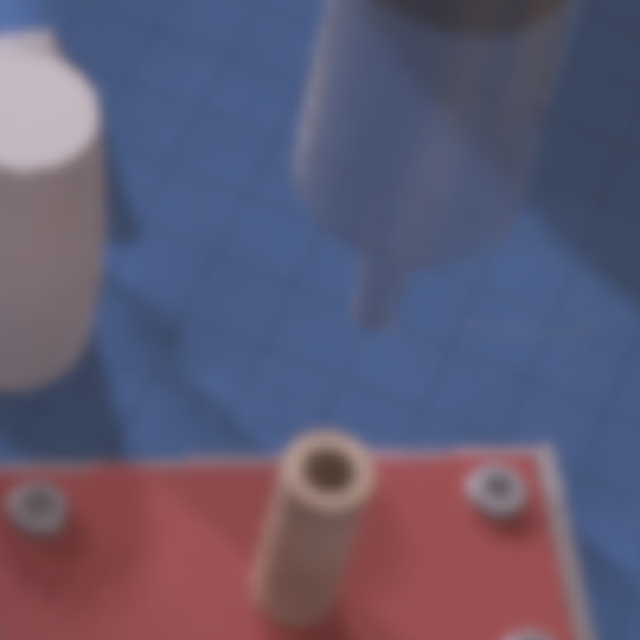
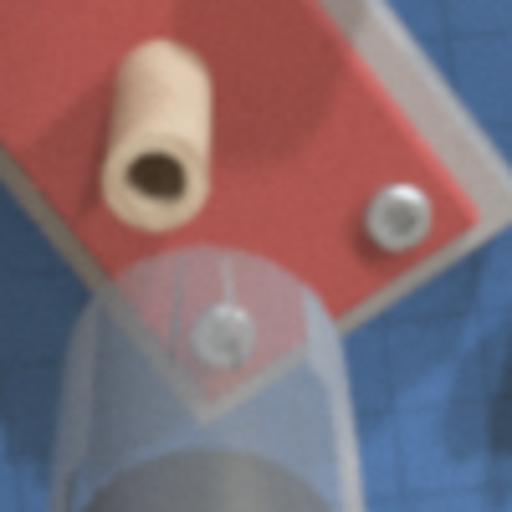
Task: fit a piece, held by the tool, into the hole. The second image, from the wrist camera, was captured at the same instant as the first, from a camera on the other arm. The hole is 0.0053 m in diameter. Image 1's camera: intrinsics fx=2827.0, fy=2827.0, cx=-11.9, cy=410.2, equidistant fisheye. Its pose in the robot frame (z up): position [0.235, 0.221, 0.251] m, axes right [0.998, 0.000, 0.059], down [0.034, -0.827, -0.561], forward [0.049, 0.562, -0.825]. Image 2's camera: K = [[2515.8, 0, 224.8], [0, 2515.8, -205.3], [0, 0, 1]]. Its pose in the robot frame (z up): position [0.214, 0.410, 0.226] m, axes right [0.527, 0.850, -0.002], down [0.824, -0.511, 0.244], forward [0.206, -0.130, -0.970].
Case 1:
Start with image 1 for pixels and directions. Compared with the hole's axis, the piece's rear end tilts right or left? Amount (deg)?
1 degree left
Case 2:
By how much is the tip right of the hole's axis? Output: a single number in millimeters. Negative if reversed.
+0.1
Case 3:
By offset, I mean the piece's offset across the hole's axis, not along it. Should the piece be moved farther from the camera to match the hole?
No
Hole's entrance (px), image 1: (328, 470)
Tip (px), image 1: (374, 315)
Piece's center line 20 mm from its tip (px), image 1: (411, 167)
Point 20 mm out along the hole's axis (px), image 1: (365, 344)
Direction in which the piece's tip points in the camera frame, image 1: [-0.04, 0.58, 0.81]
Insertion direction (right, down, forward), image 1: [-0.06, 0.56, 0.83]
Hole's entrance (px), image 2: (155, 181)
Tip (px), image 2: (203, 269)
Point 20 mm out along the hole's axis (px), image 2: (147, 287)
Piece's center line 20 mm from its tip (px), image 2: (204, 390)
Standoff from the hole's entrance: 18.8 mm
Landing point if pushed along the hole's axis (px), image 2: (205, 170)
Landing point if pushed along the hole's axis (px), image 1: (340, 434)
